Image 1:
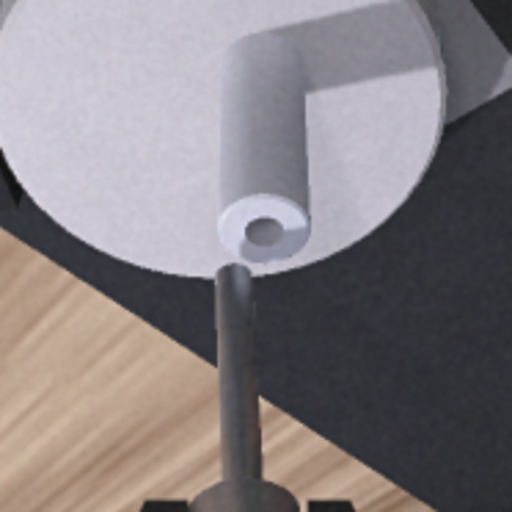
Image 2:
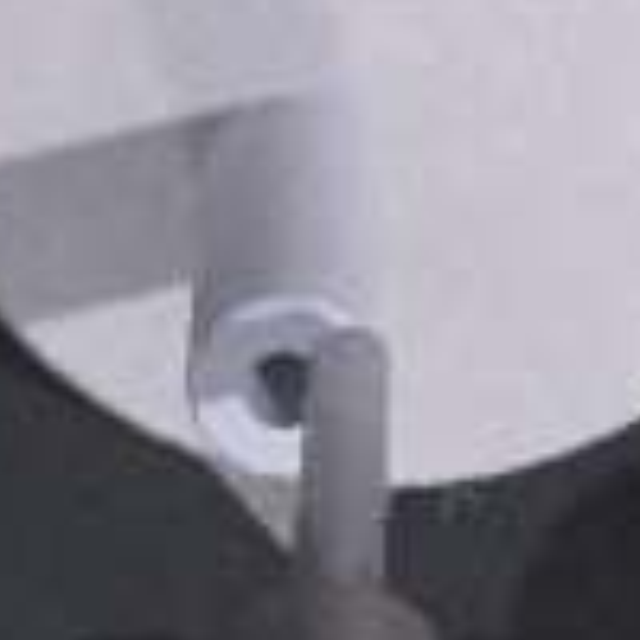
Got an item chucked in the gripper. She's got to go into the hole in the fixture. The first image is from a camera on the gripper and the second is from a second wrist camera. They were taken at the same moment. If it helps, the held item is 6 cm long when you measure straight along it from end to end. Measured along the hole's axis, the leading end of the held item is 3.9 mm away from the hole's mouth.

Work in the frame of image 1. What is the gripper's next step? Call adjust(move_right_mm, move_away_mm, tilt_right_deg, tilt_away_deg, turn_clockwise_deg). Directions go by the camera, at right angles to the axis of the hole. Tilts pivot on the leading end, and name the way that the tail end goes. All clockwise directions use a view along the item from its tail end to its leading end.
adjust(3.6, -3.5, -2, 0, 0)
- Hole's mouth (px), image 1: (264, 232)
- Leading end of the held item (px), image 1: (233, 277)
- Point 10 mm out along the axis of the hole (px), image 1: (265, 292)
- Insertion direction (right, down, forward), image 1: [0.00, -0.76, 0.64]
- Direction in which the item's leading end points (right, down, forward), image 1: [-0.04, -0.76, 0.65]
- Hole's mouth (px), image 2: (284, 390)
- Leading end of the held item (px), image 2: (350, 362)
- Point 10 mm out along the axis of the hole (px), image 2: (281, 473)
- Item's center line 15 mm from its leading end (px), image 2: (342, 491)
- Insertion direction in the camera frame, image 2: [0.00, -0.45, 0.89]
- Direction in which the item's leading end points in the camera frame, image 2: [0.04, -0.45, 0.89]
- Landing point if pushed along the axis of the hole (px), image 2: (350, 332)
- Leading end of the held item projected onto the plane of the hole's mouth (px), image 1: (233, 254)
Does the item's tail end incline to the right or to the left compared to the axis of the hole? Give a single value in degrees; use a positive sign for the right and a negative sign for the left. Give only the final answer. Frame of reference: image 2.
-2
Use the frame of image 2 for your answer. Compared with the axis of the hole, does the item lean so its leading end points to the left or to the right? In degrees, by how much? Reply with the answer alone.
Right, 2°
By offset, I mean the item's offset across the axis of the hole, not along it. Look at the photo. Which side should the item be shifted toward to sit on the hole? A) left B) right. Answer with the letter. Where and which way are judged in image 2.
A
